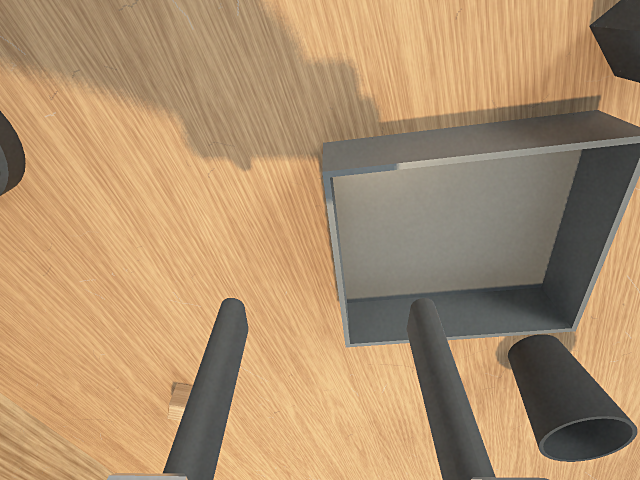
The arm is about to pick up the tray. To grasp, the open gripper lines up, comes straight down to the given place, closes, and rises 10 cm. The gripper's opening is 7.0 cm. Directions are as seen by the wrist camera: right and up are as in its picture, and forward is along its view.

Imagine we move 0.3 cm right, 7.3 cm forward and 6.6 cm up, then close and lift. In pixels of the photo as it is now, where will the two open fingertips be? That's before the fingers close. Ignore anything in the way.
(274, 189) and (384, 188)

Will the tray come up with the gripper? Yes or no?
Yes

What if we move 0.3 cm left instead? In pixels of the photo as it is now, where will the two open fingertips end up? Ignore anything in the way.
(240, 318) and (402, 318)

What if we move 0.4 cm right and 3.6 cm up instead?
(254, 235) and (416, 235)

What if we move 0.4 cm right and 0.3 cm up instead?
(256, 311) and (418, 311)

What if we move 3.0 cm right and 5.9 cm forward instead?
(317, 295) and (434, 295)
